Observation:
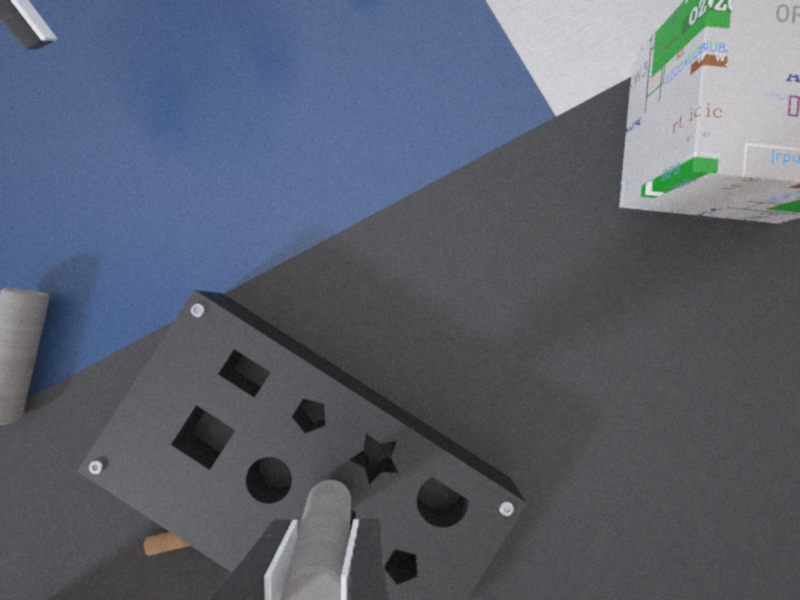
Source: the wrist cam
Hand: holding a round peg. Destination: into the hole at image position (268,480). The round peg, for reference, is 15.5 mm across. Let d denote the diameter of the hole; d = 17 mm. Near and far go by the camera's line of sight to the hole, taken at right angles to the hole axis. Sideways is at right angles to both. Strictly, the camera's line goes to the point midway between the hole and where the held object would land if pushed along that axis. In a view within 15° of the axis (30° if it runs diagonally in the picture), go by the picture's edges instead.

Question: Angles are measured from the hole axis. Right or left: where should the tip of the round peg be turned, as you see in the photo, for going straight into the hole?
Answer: right
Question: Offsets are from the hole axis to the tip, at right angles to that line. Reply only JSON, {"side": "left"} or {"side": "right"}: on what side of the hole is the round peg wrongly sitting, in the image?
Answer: {"side": "right"}
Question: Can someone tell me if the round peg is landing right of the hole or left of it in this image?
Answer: It's landing right of it.
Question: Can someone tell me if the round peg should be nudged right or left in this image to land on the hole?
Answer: It should be nudged left.
